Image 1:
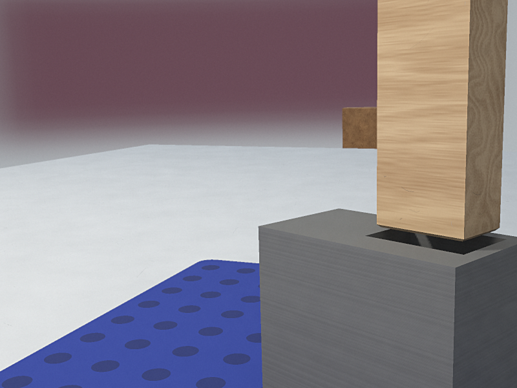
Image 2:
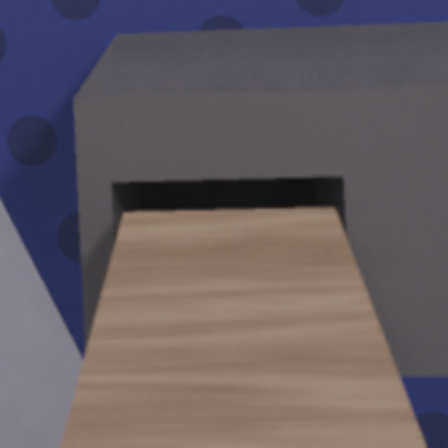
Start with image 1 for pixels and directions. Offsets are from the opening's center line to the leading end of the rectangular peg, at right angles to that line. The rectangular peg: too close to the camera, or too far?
Too far

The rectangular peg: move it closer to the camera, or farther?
Closer

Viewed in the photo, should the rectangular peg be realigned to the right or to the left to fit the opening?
Left

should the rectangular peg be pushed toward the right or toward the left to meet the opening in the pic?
toward the left
